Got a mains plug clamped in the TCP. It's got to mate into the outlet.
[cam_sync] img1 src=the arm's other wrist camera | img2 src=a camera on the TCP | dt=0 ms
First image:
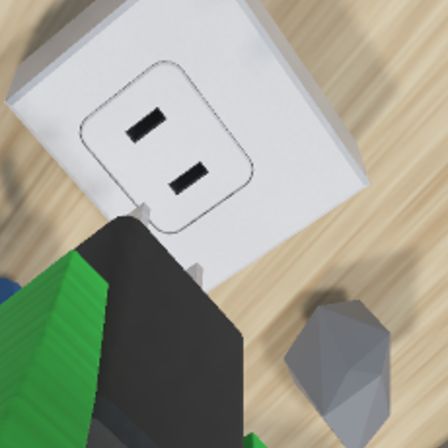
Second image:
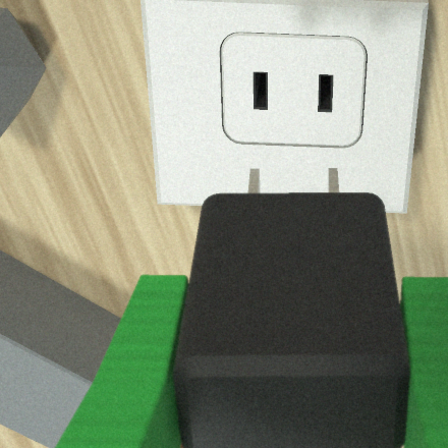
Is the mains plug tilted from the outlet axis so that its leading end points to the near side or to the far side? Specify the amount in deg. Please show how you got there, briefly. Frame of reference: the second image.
If it were straight, the mains plug would be seen about 28° from end-on
It's seen about 26° from end-on
Its back end leans 28 - 26 = 2° to the near side, so its leading end points to the far side
=> Far side, 2°
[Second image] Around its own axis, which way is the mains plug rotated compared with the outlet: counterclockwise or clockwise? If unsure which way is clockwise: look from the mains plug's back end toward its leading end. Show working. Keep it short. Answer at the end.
Across its leading end, its midline runs from [251, 185] to [337, 184]
Matched to the outlet, that would run from [251, 183] to [337, 186]
So it's rolled about 2° counterclockwise
=> Counterclockwise
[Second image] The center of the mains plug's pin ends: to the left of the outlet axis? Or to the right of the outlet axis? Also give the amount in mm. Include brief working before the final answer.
Leading end at [294, 184], outlet at [293, 92]
Gap along the axis ≈ 38.0 mm
Pushed straight in, it lands at [300, 91]
Its miss has a component of 7.1 px right
Scale that way ≈ 5.13 px/mm
Offset = 7.1 / 5.13 = 1.4 mm
=> Right, 1.4 mm
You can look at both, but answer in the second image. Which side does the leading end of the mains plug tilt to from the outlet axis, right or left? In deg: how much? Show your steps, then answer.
Leading end at [294, 184]
50 mm back along its center line: [293, 363]
If it were straight, that would be at [281, 375]
The difference has a component of 10.5 px right
At about 8.03 px/mm, that's 10.5 / 8.03 = 1.3 mm
Its back end leans asin(1.3 / 50) = 1° that way, so its leading end points left
=> Left, 1°
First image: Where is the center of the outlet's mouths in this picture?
[167, 152]
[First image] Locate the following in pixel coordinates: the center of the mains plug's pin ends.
[158, 246]
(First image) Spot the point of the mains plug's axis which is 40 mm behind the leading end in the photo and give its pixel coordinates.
[138, 398]
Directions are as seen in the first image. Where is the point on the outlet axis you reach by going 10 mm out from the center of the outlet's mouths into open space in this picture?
[166, 175]
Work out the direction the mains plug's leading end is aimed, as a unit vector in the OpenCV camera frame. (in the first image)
[0.05, -0.64, 0.77]
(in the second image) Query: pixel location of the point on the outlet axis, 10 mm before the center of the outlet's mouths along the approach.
[291, 113]
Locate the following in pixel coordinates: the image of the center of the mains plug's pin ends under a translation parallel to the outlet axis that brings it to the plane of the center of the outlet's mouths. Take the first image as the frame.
[162, 147]
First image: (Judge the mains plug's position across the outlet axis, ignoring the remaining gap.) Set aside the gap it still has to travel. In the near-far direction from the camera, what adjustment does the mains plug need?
Move it farther from the camera.
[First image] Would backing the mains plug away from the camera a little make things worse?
No
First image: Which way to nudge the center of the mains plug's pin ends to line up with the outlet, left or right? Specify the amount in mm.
Right, 1.0 mm
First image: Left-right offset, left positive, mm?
1.0 mm
